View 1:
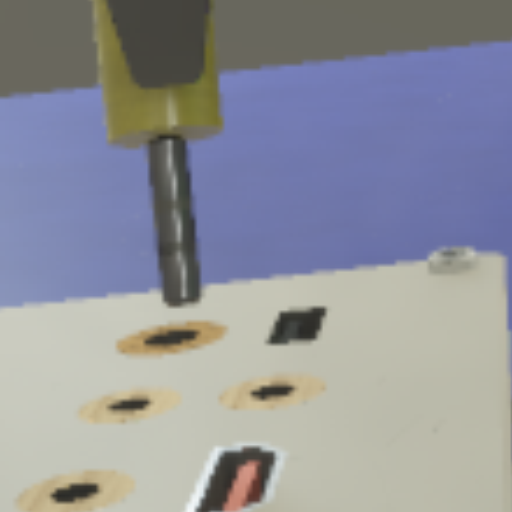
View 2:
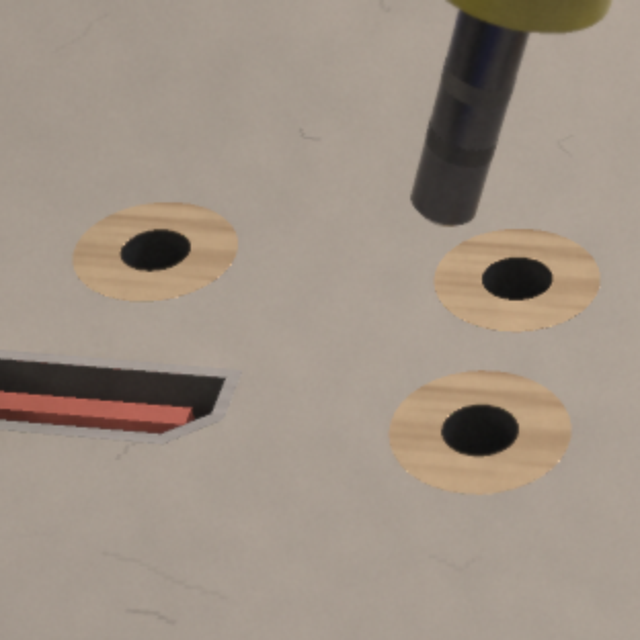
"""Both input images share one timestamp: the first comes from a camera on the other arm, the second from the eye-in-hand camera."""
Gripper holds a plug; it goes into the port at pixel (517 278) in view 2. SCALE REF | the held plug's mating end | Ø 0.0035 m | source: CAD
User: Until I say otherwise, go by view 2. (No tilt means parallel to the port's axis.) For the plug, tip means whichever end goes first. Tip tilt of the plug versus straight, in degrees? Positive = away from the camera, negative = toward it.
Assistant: +3°
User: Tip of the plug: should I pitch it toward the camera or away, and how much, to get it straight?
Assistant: Toward, 3°
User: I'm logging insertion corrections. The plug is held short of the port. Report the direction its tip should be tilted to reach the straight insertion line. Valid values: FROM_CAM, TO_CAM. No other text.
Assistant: TO_CAM
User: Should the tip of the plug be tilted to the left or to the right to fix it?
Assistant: The tip should be tilted to the right.
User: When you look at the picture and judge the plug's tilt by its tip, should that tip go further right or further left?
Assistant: The tip should go further right.
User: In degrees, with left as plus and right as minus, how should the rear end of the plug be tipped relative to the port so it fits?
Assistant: +16°
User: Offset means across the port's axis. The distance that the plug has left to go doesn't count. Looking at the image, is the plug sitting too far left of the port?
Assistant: Yes
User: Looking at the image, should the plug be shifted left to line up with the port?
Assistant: No
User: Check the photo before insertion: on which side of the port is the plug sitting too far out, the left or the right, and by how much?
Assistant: The left, 4 mm
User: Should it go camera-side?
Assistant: No.
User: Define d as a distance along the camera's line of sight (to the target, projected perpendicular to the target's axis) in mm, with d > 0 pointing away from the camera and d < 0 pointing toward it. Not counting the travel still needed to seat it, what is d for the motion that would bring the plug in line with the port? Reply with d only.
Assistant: 6
